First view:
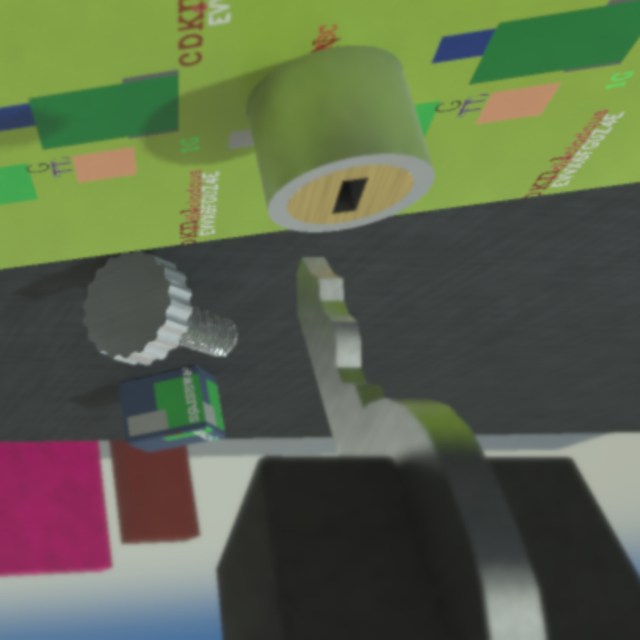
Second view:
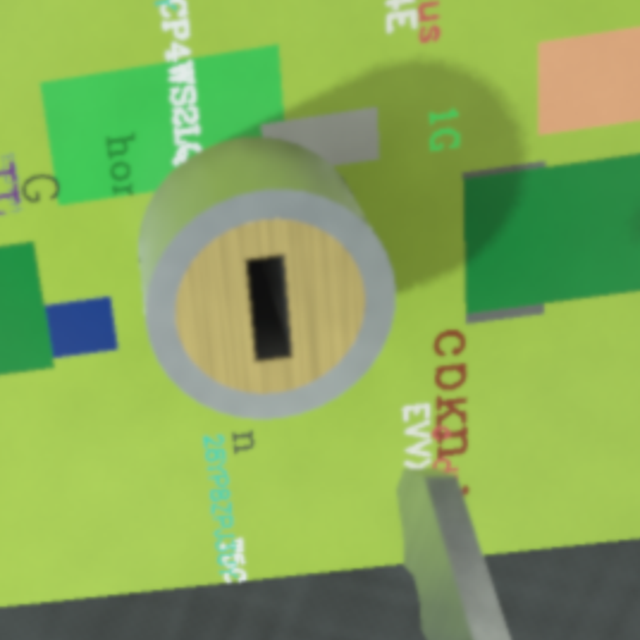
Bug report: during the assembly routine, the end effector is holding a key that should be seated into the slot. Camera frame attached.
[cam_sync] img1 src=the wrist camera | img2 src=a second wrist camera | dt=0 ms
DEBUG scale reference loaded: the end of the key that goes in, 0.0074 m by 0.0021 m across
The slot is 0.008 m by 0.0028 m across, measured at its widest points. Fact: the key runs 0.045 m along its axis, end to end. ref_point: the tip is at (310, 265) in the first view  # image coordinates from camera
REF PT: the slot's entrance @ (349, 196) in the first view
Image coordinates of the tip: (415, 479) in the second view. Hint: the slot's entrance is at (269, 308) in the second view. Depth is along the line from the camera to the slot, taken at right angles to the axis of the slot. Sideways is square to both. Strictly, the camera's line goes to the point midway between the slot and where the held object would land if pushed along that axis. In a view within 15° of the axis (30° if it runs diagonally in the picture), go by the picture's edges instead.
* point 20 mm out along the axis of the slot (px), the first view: (393, 369)
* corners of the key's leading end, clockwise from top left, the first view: (302, 257), (324, 257), (318, 272), (296, 272)
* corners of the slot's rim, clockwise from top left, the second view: (244, 258), (284, 253), (293, 357), (254, 362)
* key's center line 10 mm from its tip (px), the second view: (451, 601)
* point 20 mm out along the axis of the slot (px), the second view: (310, 436)
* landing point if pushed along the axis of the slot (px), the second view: (383, 406)
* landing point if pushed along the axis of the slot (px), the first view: (287, 166)

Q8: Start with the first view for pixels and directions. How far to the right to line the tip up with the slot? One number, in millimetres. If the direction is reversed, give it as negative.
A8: +5.3

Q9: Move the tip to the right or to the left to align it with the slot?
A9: right

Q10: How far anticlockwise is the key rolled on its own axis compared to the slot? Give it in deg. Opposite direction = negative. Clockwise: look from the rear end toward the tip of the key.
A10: -11

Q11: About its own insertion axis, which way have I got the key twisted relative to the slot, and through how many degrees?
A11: Clockwise, through 11 degrees.

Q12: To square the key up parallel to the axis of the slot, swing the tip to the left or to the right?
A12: right

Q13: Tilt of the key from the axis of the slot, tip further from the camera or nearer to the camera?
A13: further

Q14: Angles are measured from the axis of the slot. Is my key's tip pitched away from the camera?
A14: Yes.

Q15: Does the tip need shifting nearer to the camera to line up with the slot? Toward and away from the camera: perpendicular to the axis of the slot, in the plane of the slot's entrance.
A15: no

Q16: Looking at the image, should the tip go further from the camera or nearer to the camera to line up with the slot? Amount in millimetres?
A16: further, 10.4 mm
